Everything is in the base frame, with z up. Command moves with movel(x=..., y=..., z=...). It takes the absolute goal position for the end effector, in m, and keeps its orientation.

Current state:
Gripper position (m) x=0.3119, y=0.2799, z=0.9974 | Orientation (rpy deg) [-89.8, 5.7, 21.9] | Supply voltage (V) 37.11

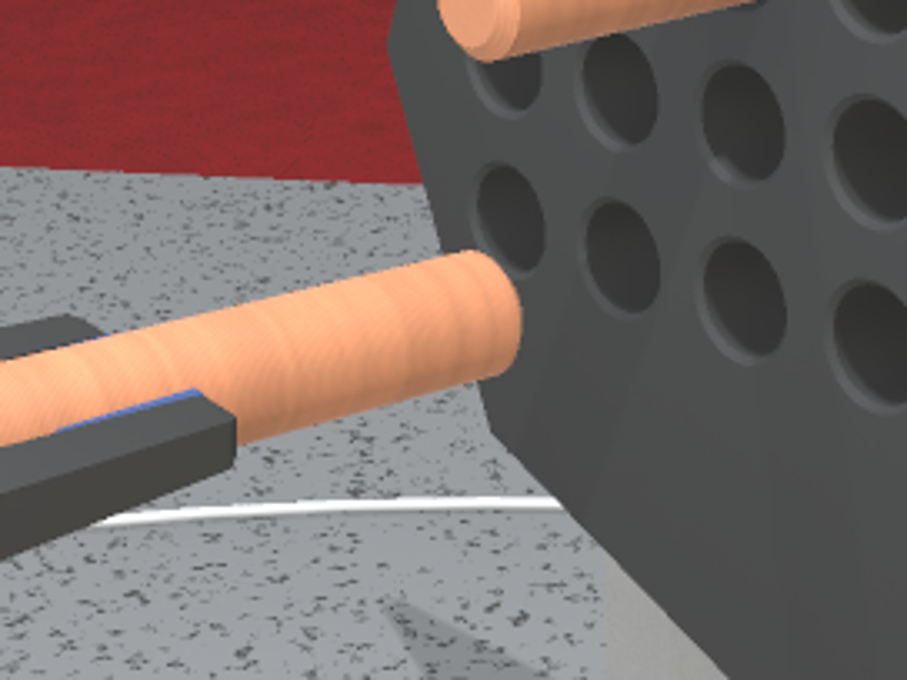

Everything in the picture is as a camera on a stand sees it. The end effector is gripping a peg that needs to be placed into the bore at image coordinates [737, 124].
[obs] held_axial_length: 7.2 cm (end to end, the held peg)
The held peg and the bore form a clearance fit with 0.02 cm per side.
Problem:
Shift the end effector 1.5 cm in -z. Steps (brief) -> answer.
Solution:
Now at x=0.3119, y=0.2799, z=0.9974
Move by x=0.0000, y=0.0000, z=-0.0150
x: 0.3119 + 0.0000 = 0.3119
y: 0.2799 + 0.0000 = 0.2799
z: 0.9974 - 0.0150 = 0.9824
=> movel(x=0.3119, y=0.2799, z=0.9824)
